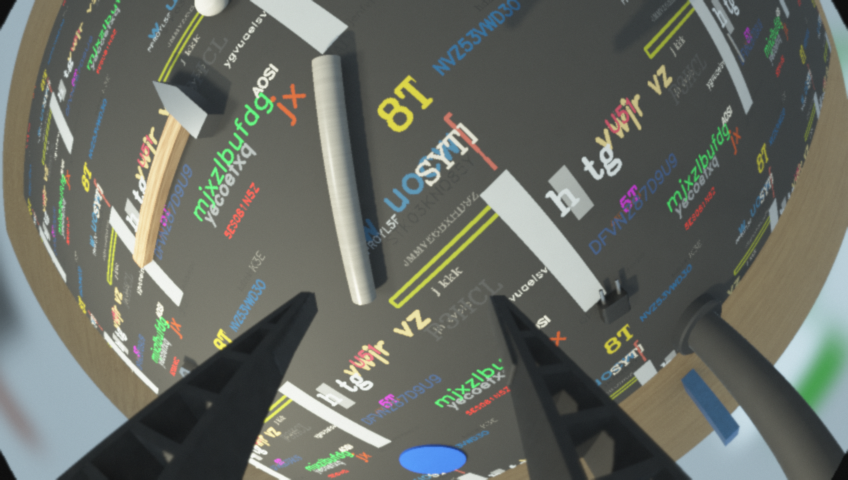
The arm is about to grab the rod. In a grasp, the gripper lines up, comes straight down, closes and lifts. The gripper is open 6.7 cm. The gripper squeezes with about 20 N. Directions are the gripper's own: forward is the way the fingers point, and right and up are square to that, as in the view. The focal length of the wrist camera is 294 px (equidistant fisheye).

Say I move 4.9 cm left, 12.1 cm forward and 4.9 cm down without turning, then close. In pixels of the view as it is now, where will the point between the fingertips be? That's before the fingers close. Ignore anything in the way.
[356, 274]

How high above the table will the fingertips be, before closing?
0.4 cm

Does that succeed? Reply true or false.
true

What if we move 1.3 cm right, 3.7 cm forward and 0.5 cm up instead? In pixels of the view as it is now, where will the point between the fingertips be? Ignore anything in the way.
[433, 255]

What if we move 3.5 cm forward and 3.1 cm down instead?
[407, 318]

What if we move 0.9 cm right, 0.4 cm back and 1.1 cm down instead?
[423, 333]

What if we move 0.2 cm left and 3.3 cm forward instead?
[401, 267]
